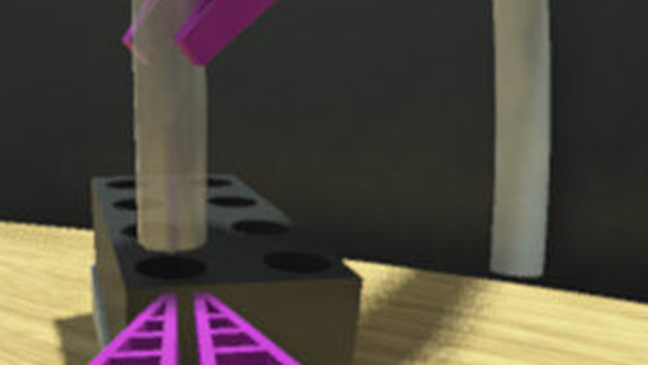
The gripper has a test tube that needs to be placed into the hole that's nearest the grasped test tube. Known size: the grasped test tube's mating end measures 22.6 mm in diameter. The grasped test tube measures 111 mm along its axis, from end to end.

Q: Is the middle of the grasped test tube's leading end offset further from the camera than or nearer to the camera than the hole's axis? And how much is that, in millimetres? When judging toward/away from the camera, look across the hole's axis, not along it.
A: 0 mm
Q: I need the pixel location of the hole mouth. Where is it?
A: [170, 267]
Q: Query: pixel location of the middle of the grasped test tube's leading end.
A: [172, 243]
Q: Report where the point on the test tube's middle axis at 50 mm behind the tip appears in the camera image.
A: [170, 94]
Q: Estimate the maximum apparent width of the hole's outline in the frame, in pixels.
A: 73 px
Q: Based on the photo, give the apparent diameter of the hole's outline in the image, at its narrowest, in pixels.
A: 24 px
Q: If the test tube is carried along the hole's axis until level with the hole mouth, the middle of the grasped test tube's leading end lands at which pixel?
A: [172, 266]
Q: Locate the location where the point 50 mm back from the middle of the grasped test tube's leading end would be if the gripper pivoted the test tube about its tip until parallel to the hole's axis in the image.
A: [174, 94]
